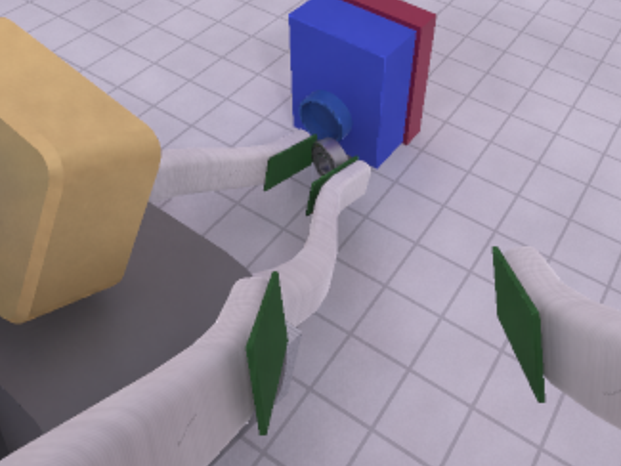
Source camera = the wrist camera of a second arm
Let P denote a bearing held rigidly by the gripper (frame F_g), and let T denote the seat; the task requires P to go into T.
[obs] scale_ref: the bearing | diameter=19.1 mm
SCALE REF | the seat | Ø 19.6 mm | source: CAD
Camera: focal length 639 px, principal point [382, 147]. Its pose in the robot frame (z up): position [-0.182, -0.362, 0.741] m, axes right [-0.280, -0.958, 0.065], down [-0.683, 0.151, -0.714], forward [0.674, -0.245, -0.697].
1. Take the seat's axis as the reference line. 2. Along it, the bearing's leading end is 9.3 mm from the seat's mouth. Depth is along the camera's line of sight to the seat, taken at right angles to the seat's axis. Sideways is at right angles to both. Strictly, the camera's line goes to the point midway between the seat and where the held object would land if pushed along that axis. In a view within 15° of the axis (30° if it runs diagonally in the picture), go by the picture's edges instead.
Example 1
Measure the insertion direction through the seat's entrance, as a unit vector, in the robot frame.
[0.66, -0.75, 0.00]

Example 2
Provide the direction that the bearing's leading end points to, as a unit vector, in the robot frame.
[0.39, -0.92, -0.01]

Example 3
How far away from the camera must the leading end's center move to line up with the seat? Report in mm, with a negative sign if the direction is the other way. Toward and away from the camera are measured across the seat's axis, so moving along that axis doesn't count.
4

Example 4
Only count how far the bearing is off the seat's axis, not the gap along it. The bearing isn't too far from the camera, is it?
No, it isn't.

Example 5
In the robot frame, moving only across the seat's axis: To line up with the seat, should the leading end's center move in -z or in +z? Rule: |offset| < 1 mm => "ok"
+z

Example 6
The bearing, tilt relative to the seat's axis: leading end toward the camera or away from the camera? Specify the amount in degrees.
9.1 degrees toward

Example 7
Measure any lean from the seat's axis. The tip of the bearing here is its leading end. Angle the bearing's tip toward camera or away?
away
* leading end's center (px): [336, 159]
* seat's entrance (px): [320, 122]
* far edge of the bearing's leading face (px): [328, 166]
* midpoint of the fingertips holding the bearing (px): [333, 159]
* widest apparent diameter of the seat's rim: 48 px
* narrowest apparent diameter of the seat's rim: 28 px
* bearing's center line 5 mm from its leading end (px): [325, 164]
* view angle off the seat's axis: 53.6 degrees
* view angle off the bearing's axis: 64.5 degrees
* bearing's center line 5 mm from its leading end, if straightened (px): [328, 166]
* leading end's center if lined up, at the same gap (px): [306, 134]
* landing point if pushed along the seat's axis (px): [349, 146]
